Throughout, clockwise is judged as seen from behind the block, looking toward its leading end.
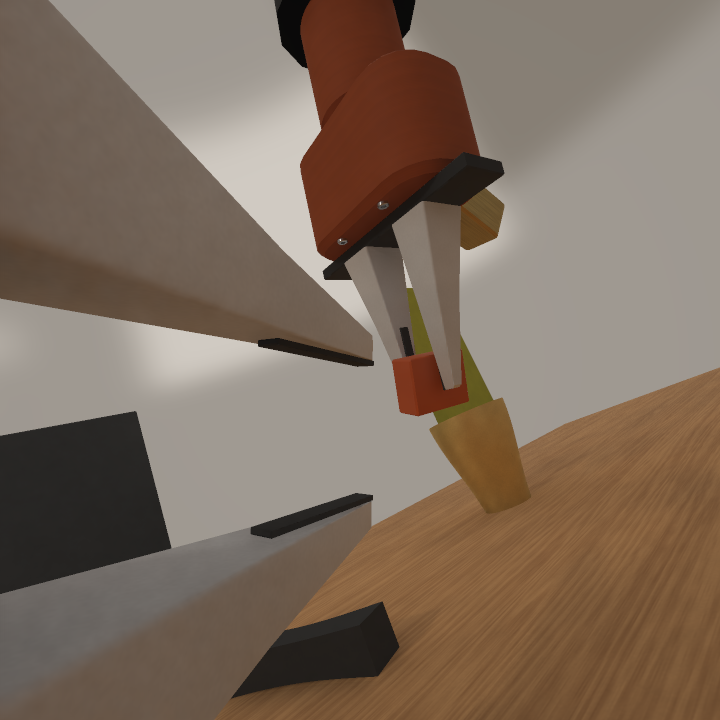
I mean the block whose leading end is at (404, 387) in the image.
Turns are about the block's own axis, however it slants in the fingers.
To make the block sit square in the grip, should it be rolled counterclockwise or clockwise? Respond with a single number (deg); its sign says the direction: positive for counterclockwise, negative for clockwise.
-10.8
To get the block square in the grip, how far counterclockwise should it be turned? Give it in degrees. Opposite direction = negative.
-10.8
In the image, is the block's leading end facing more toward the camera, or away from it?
toward
